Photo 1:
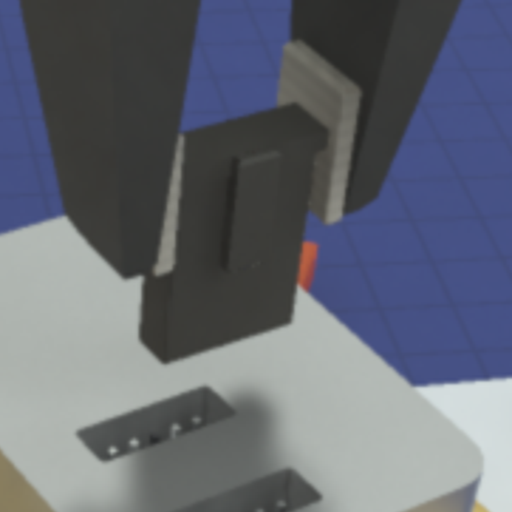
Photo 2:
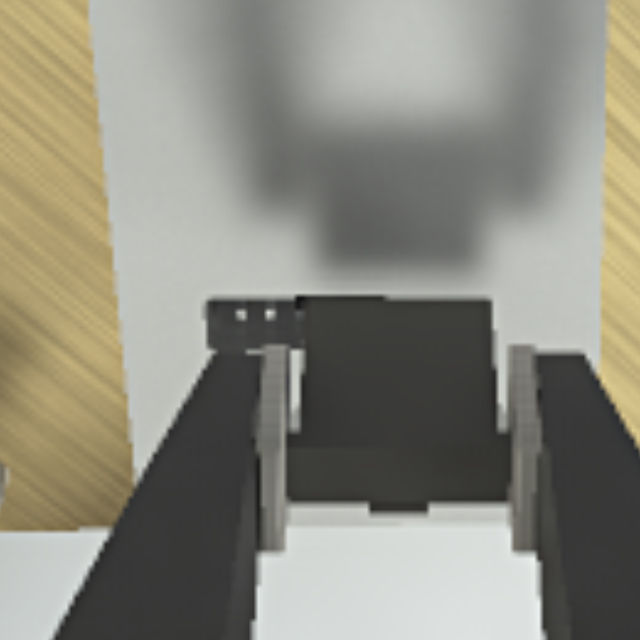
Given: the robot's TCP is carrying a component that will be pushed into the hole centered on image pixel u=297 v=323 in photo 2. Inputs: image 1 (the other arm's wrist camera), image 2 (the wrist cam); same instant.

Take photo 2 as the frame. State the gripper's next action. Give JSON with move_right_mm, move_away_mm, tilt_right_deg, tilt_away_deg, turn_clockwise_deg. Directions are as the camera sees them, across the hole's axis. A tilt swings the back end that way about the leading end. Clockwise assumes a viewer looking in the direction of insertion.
{"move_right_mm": -8.7, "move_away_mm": 4.1, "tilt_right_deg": 0, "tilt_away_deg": 0, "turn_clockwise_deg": -1}
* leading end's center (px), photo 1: x=215, y=332
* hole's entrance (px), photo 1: x=156, y=422
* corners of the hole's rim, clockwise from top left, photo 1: x=72, y=431, x=207, y=384, x=238, y=414, x=102, y=463
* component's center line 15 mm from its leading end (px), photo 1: x=229, y=199
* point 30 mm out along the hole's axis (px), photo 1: x=179, y=148
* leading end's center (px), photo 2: x=399, y=321
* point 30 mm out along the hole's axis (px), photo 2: x=281, y=541
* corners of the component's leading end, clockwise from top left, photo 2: x=306, y=295, x=491, y=295, x=490, y=345, x=307, y=345
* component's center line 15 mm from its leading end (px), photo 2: x=398, y=425
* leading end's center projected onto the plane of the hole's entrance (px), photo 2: x=399, y=286
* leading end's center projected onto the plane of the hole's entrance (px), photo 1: x=211, y=377
